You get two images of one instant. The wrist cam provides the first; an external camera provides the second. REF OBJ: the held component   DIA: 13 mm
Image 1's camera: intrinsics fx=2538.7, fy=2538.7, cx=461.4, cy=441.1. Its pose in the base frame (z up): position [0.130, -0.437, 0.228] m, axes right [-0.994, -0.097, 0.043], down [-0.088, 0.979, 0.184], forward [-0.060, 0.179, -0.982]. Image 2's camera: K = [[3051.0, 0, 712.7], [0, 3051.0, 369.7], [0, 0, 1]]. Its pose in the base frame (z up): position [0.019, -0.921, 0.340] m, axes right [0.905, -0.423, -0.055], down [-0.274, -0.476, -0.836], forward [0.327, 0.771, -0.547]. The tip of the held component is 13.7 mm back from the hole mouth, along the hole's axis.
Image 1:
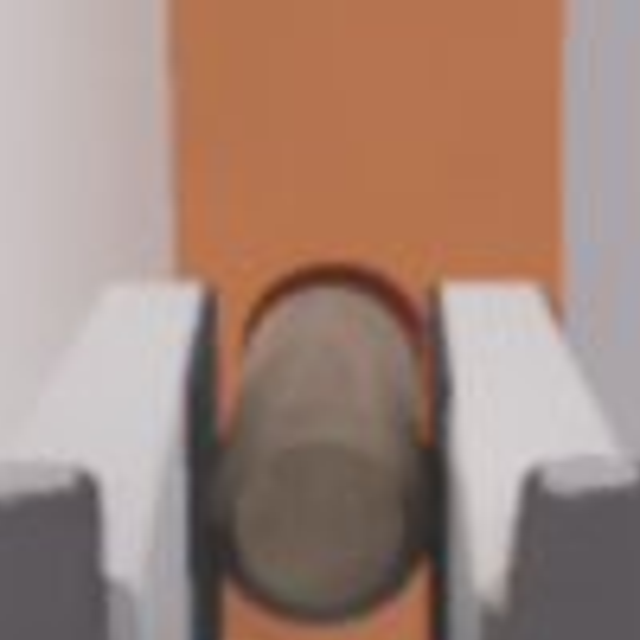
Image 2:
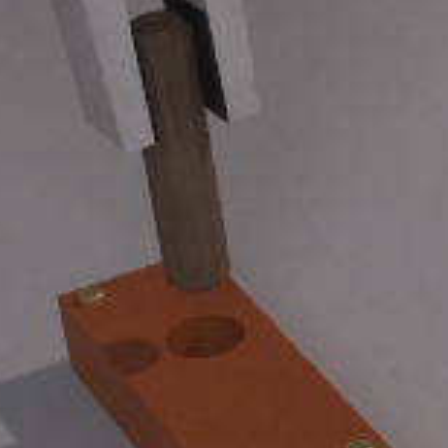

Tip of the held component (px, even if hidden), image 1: (329, 368)
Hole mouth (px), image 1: (335, 356)
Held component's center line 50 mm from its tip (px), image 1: (320, 499)
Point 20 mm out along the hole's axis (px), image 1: (334, 396)
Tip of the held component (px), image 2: (199, 279)
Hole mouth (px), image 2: (205, 336)
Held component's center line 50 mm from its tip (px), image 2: (160, 53)
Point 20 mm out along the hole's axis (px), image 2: (190, 250)
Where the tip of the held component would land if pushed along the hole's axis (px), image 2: (209, 338)
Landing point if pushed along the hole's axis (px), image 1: (330, 342)
